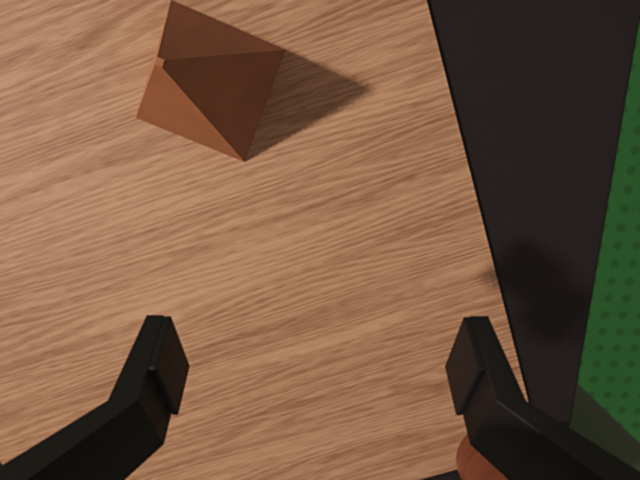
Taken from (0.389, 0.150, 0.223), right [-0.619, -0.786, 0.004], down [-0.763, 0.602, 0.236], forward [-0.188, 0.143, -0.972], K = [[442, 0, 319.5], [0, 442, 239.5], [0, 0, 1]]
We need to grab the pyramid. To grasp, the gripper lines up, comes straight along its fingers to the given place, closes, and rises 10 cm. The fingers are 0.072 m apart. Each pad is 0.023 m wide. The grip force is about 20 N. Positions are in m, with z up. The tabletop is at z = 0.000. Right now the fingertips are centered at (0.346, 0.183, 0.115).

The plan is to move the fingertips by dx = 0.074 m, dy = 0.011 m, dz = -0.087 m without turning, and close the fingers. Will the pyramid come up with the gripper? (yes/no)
no
